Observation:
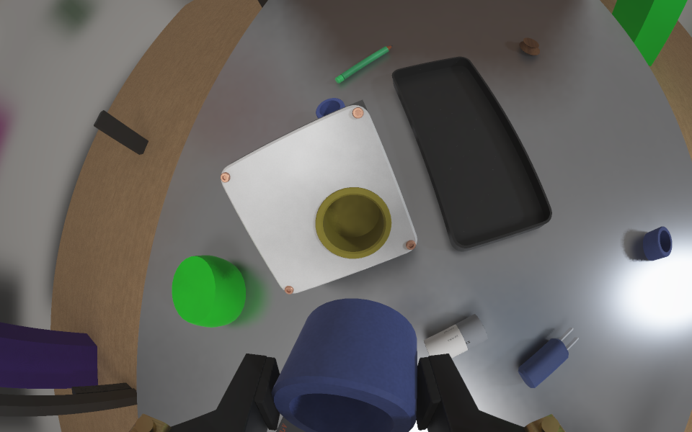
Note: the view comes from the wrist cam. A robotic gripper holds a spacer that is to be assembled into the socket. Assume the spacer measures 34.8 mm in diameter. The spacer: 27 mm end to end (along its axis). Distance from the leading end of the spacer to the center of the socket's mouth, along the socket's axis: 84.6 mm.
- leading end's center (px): x=359, y=342
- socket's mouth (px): x=353, y=225
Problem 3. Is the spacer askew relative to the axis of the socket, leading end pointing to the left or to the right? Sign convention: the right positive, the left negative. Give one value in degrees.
+11
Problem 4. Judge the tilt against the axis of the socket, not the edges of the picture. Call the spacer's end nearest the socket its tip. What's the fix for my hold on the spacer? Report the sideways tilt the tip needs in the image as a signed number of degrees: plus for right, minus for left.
-11°
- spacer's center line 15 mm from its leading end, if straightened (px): x=360, y=381
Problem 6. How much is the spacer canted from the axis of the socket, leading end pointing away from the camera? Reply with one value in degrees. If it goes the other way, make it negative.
0
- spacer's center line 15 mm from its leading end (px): x=350, y=381
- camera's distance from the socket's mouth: 15.2 cm
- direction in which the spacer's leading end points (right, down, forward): [0.20, -0.34, 0.92]
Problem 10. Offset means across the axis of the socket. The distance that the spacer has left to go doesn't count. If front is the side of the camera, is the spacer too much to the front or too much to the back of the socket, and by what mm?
Too much to the back, 5.3 mm.
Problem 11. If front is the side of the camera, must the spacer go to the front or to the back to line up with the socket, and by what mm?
To the front, 5.3 mm.
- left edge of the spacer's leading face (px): x=304, y=336
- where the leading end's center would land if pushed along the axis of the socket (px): x=353, y=233
